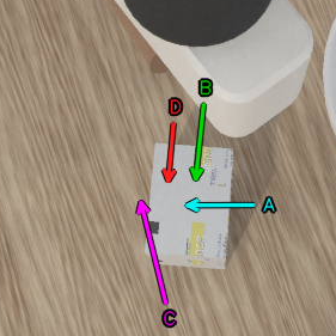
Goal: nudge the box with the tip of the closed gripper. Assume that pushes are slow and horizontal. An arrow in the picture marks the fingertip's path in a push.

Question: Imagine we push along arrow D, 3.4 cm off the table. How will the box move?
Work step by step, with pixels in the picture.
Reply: The push goes from [173, 124] to [168, 180].
In the picture, it goes mostly down.
The center of mass is at [192, 209].
The push's line passes left of the center of mass.
Pushing down, left of the center of mass, turns it counterclockwise.
Answer: It slides, and turns counterclockwise by about 20° (seen from above).
